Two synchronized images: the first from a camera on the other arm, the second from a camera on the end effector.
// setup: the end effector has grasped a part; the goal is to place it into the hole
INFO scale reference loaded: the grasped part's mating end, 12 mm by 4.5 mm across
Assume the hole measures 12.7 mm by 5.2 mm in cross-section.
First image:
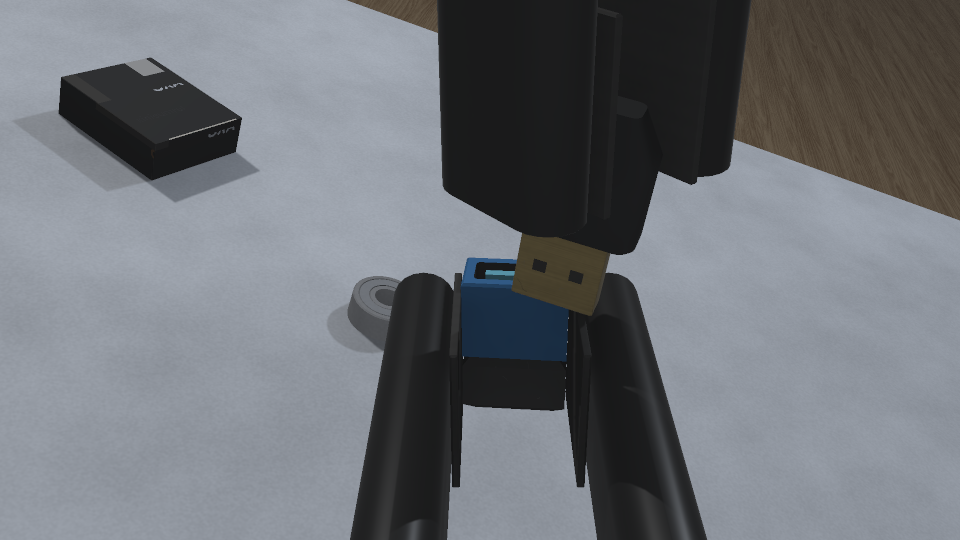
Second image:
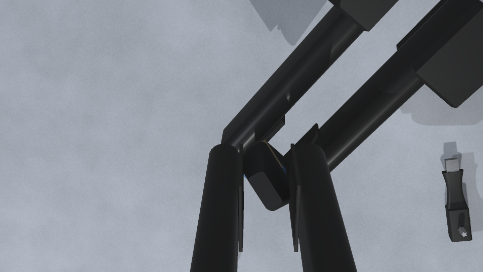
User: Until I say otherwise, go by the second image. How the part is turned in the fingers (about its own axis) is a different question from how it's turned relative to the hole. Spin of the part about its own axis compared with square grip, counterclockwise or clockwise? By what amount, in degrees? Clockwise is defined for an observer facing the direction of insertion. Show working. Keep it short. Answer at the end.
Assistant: Across its tip, its midline runs from (263, 159) to (274, 153)
Square in the fingers, that would run from (262, 155) to (275, 156)
So it's rolled about 31° counterclockwise
So: 31° counterclockwise
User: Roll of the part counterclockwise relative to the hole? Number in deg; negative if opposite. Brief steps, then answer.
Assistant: Across its tip, its midline runs from (263, 159) to (274, 153)
Matched to the hole, that would run from (264, 160) to (273, 151)
So it's rolled about 14° clockwise
So: -14
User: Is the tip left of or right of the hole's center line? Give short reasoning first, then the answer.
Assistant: Tip at (268, 156), hole at (263, 179)
Gap along the axis ≈ 1.1 mm
Pushed straight in, it lands at (268, 154)
Its miss has a component of 6.2 px right
Scale that way ≈ 2.76 px/mm
Offset = 6.2 / 2.76 = 2.2 mm
So: right
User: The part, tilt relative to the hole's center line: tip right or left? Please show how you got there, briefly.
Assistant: Tip at (268, 156)
30 mm back along its center line: (265, 190)
If it were straight, that would be at (271, 203)
The difference has a component of 5.6 px left
At about 3.33 px/mm, that's 5.6 / 3.33 = 1.7 mm
Its rear end leans asin(1.7 / 30) = 3° that way, so its tip points right
So: right
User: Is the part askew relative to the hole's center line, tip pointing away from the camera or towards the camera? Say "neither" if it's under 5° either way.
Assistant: away
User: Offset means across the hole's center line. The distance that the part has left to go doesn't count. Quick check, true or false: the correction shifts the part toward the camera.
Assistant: False
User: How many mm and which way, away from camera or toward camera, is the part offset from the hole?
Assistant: 10.2 mm toward the camera.
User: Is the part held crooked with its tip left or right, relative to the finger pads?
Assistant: right
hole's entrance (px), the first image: (516, 271)
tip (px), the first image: (554, 296)
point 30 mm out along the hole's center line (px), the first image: (518, 80)
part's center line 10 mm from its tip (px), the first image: (567, 237)
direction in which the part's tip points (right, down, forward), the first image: [-0.14, 0.82, 0.56]
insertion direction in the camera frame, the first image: [0.00, 0.87, 0.50]
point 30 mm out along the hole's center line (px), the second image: (265, 229)
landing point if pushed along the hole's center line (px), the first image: (554, 303)
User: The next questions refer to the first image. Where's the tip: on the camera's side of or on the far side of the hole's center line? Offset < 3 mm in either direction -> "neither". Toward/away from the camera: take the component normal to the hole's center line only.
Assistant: camera's side
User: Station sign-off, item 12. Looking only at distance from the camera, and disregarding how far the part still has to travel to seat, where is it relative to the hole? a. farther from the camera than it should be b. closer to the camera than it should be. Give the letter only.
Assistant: b
